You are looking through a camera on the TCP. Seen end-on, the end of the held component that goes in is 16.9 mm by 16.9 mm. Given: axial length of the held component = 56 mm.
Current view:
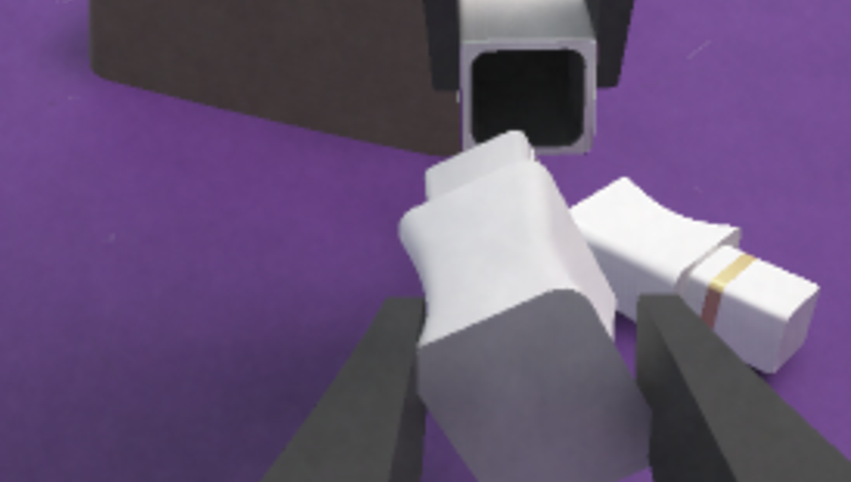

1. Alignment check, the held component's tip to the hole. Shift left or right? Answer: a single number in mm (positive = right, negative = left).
7.3
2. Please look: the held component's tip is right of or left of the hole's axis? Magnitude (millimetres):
7.3 mm left
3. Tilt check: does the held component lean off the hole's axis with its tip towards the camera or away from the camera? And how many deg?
7° away
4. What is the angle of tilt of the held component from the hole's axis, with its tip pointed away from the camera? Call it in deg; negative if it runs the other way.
7
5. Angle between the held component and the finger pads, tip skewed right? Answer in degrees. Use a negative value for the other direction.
-5
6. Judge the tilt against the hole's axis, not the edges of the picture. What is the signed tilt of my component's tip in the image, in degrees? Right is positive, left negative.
-4°
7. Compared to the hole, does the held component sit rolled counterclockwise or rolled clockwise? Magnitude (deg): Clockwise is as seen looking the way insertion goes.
25° counterclockwise
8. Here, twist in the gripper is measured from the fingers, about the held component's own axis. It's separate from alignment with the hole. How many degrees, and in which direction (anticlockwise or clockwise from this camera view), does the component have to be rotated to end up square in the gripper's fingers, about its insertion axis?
25°, clockwise
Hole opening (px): [528, 100]
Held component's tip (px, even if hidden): [493, 190]
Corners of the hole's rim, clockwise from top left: [472, 53], [584, 50], [580, 144], [473, 147]
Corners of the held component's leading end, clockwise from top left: [423, 170], [518, 127], [560, 208], [469, 249]
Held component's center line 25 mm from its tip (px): [511, 274]
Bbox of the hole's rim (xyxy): [472, 50, 584, 147]
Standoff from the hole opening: 27.3 mm
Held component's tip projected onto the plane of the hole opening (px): [486, 101]
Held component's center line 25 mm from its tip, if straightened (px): [501, 292]
